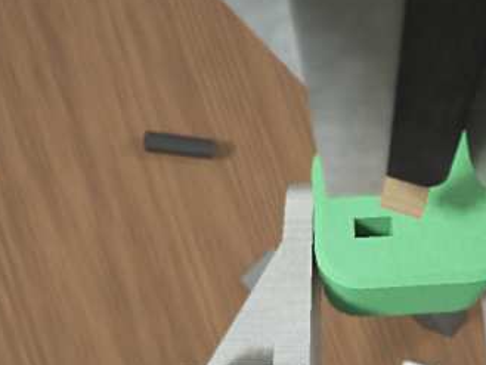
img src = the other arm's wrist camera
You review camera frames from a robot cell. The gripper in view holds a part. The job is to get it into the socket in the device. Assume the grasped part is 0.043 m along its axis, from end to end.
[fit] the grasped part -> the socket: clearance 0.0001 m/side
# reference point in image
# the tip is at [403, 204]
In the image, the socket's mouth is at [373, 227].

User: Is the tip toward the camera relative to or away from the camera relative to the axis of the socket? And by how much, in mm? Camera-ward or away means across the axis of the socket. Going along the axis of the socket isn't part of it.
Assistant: Toward, 1.4 mm
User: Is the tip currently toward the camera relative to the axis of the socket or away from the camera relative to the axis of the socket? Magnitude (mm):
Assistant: Toward, 1.4 mm
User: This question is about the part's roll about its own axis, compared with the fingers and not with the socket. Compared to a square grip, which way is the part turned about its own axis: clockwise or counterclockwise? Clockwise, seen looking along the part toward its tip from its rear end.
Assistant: Clockwise
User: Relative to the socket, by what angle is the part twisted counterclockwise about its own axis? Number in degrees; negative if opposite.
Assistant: -22
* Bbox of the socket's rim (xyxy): [353, 216, 393, 238]
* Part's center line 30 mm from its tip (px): [435, 22]
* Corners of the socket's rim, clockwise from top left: [353, 218], [391, 216], [393, 236], [354, 238]
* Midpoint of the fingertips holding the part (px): [418, 131]
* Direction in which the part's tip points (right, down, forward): [0.00, 0.37, 0.93]
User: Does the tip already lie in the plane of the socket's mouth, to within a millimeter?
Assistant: No
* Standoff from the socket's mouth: 11.4 mm
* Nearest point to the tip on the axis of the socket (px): [375, 191]
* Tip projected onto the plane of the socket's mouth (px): [397, 238]
